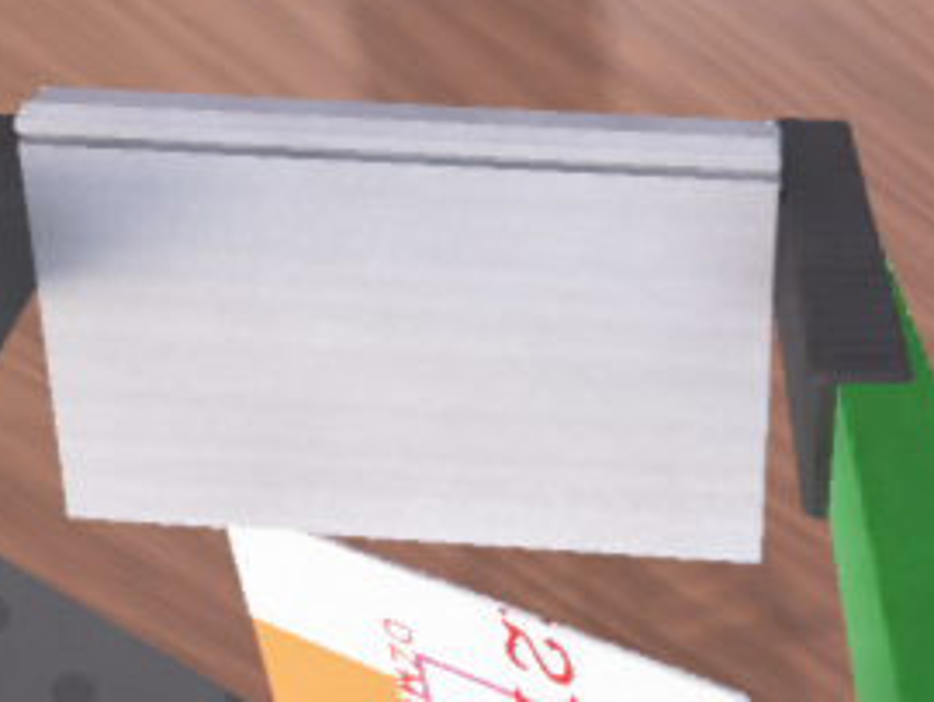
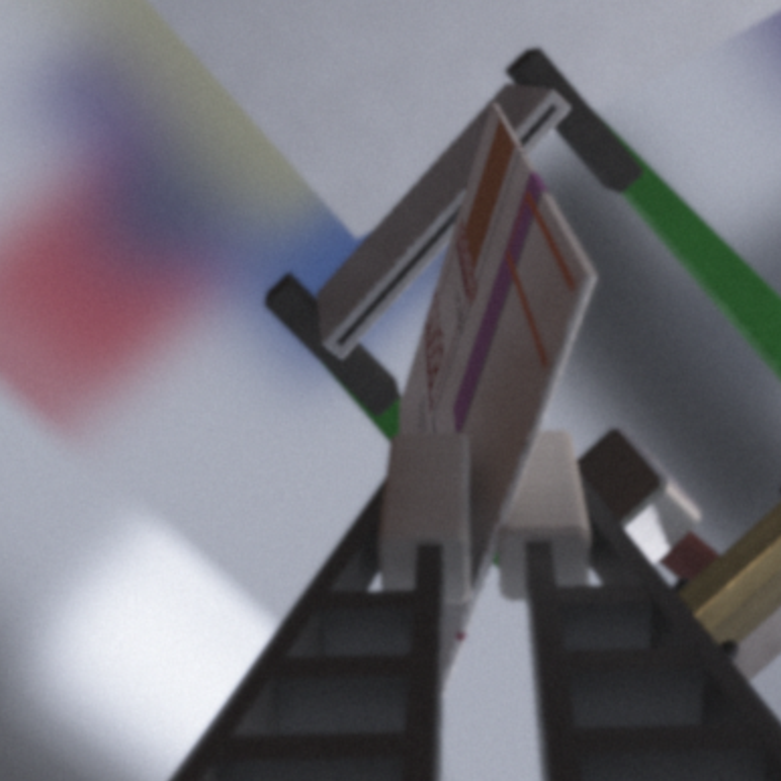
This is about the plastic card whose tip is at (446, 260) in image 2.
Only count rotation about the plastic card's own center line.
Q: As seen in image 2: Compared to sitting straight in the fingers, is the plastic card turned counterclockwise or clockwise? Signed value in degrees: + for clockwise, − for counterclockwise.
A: 19

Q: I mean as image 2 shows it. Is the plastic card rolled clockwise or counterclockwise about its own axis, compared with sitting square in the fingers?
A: clockwise
